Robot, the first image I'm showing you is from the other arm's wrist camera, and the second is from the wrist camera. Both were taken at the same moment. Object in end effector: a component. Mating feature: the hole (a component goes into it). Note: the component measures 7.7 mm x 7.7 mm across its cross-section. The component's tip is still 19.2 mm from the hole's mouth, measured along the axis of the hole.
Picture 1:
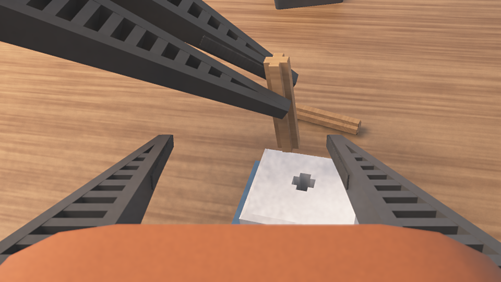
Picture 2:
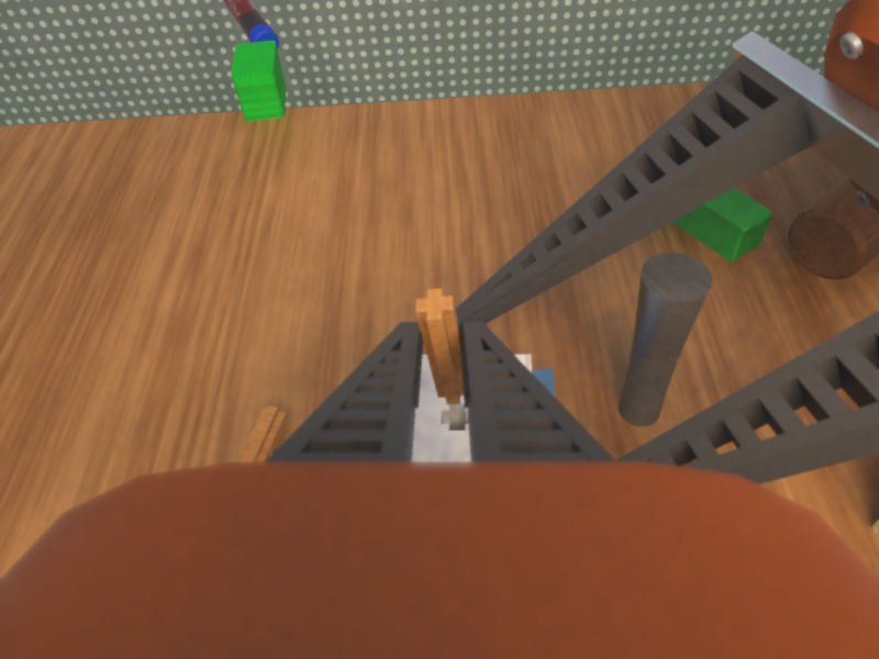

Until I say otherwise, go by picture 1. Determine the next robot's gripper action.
Swing the component's upper end 5.0° right and 4.9° to the near side, pivoting on its tip. Move the component 5 mm right and 1 mm to the near side. Then guide it straight in.
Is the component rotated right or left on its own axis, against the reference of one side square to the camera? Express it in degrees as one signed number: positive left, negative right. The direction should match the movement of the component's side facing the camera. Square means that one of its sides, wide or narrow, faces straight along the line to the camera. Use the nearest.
16.9
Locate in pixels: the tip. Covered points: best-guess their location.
(289, 145)
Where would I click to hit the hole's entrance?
(303, 181)
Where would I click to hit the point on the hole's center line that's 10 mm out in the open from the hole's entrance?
(303, 164)
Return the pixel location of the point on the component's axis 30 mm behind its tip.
(278, 75)
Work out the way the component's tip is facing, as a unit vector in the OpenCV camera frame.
[0.17, 0.76, 0.63]
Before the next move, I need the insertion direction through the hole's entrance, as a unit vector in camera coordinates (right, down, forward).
[0.09, 0.71, 0.70]
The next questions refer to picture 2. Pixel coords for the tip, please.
(453, 391)
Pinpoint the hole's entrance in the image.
(457, 416)
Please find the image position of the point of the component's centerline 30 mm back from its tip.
(437, 320)
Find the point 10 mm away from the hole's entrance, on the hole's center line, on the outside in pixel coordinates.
(455, 395)
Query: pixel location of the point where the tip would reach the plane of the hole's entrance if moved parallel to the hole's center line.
(456, 433)
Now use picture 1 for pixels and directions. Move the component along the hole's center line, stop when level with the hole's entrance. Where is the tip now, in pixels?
(290, 179)
